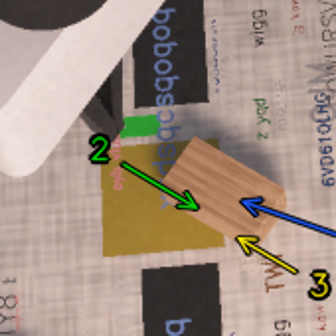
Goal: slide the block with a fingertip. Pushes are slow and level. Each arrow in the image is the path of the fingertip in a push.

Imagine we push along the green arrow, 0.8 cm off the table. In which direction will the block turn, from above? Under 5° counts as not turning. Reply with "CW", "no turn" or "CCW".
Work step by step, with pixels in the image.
The push goes from (123, 164) to (195, 207).
In the image, it goes mostly right.
The center of mass is at (224, 194).
The push's line passes below the center of mass.
Pushing right, below the center of mass, turns it counterclockwise.
Answer: CCW
